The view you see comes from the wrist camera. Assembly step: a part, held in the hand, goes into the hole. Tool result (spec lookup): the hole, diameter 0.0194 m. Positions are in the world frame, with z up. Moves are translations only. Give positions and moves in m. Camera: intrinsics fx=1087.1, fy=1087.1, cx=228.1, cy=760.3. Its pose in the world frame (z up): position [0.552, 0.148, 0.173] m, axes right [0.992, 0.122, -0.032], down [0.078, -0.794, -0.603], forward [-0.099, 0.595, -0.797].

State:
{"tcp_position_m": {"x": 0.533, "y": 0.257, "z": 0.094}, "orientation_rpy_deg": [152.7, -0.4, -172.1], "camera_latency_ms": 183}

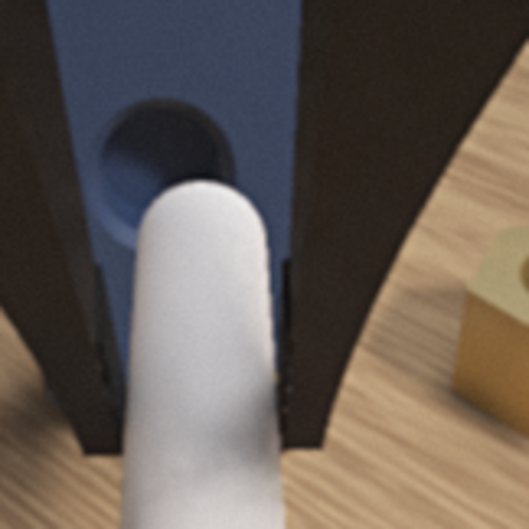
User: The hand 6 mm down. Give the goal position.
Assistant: {"x": 0.533, "y": 0.257, "z": 0.088}
